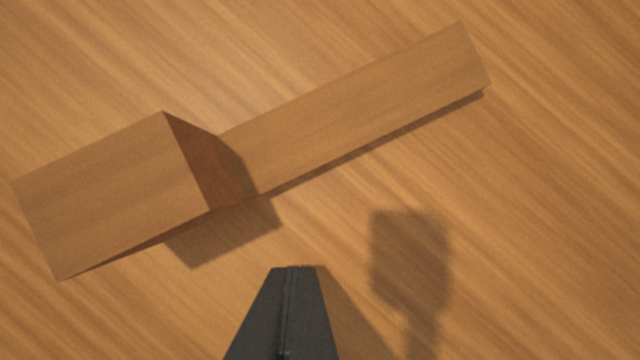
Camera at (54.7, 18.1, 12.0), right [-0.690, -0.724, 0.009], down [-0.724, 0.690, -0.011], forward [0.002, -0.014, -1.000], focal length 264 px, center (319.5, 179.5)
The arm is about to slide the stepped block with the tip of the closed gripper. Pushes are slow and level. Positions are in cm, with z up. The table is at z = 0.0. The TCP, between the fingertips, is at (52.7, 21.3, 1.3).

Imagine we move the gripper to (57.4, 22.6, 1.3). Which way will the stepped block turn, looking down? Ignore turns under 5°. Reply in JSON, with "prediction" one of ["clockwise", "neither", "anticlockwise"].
{"prediction": "clockwise"}

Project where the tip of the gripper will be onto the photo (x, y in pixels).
(190, 210)

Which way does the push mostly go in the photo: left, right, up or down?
left

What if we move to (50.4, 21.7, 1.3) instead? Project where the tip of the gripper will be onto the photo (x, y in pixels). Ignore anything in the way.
(324, 320)
